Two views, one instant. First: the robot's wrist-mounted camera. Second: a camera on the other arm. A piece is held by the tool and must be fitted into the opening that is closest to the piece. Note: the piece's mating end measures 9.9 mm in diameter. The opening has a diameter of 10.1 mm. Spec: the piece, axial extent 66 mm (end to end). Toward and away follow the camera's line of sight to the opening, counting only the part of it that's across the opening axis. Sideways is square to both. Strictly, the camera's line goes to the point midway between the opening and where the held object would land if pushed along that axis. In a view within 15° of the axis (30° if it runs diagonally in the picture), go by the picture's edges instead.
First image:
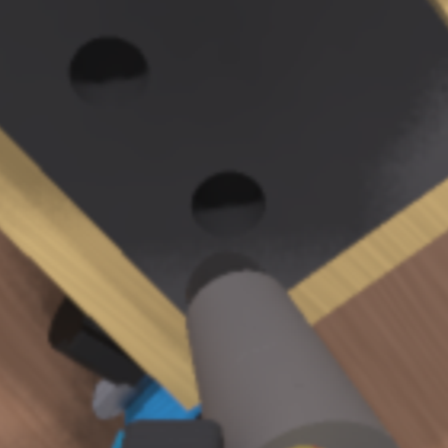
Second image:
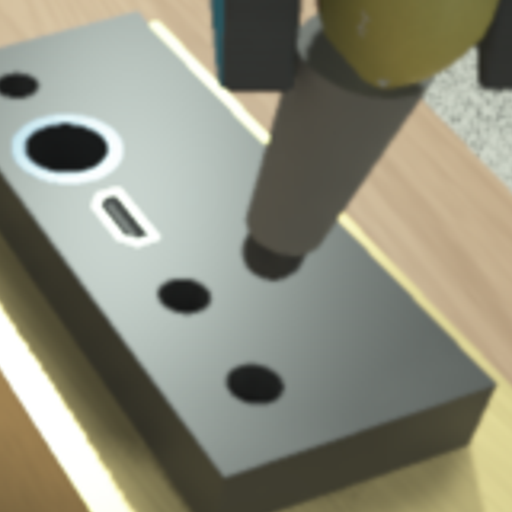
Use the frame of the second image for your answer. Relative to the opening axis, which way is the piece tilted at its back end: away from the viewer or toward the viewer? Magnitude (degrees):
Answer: Toward, 2 degrees
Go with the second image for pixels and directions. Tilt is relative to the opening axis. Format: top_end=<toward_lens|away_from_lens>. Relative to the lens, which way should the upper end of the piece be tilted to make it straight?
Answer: top_end=away_from_lens
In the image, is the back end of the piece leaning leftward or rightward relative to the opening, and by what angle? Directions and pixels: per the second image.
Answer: Rightward, 9°
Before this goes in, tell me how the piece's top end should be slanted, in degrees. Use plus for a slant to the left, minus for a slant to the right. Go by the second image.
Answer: +9°
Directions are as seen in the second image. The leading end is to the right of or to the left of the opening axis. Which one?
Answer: Left
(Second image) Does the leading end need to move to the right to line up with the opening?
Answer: Yes
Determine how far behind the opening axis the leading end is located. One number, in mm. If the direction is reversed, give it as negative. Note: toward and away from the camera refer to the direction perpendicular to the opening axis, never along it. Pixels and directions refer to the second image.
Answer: 2.9
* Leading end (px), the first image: [223, 280]
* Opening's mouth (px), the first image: [228, 204]
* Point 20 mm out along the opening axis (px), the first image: [241, 279]
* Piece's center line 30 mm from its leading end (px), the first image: [286, 429]
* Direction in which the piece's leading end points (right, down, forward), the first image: [-0.30, -0.53, 0.79]
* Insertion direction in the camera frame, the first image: [-0.16, -0.51, 0.85]
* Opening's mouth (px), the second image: [254, 384]
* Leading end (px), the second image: [267, 262]
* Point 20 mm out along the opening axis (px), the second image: [276, 301]
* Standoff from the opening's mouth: 25.2 mm
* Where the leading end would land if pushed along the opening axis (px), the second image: [241, 369]
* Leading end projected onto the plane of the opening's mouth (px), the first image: [208, 185]
